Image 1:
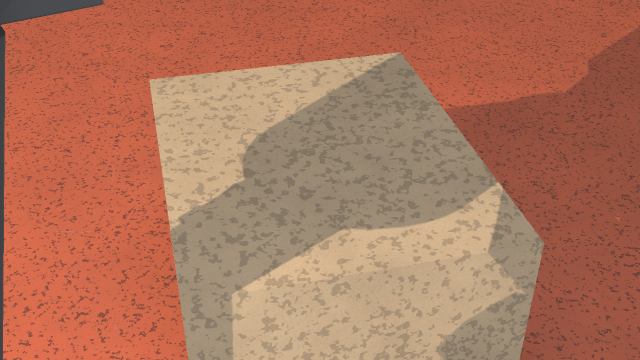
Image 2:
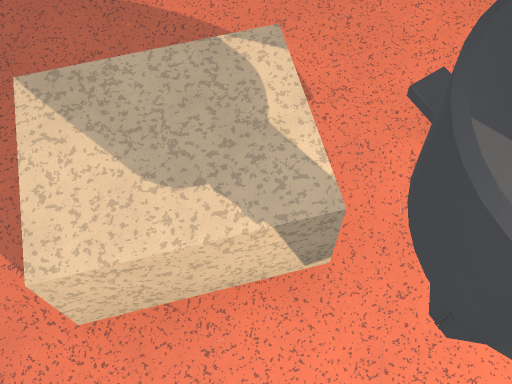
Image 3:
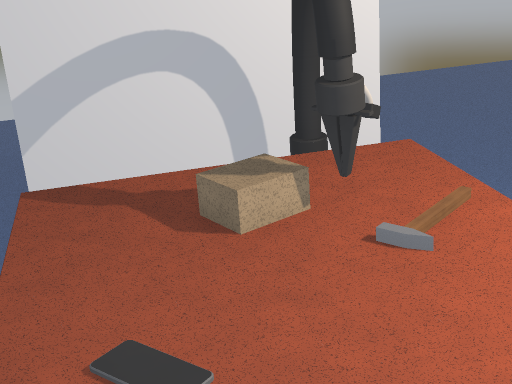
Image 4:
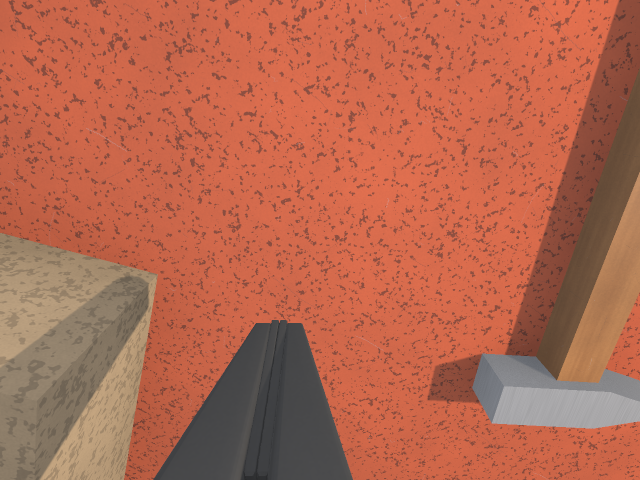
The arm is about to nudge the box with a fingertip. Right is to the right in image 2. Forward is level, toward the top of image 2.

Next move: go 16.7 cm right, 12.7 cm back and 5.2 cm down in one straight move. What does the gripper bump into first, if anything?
Nothing
